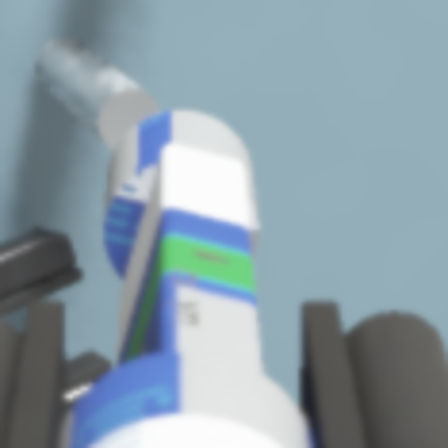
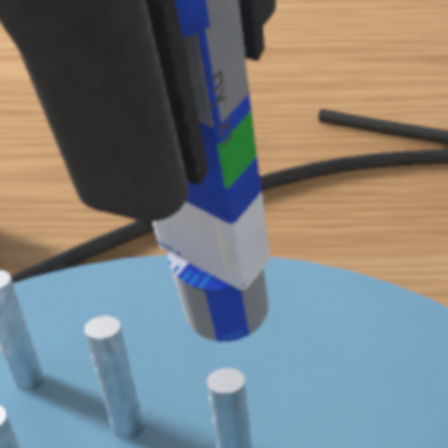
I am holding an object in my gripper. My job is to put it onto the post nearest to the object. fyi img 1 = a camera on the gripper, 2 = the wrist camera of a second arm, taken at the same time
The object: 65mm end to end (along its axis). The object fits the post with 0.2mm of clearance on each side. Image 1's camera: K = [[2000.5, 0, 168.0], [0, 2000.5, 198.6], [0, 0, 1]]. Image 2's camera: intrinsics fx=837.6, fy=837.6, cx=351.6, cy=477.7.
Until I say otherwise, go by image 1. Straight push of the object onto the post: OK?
No. Tilt the object's rear end 17.3° to the right and 4.9° toward the top of the picture, pivoting on its leading end. Shift the object 1.5 mm toward the top of the picture. Then guide it straight on.
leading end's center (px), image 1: (180, 178)
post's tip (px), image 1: (129, 121)
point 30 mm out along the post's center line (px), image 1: (242, 214)
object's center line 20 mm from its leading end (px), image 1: (181, 274)
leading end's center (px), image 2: (226, 307)
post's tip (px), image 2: (225, 380)
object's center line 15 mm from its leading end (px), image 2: (211, 237)
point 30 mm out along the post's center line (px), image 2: (202, 204)
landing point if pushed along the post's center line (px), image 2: (235, 381)
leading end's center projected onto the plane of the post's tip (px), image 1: (132, 137)
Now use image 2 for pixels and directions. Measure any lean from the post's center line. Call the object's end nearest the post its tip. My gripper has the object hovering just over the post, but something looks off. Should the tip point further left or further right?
Further left.
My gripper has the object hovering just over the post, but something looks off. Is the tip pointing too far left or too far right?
Too far right.
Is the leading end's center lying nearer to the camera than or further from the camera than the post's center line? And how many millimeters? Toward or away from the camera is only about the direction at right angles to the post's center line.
0.5 mm nearer
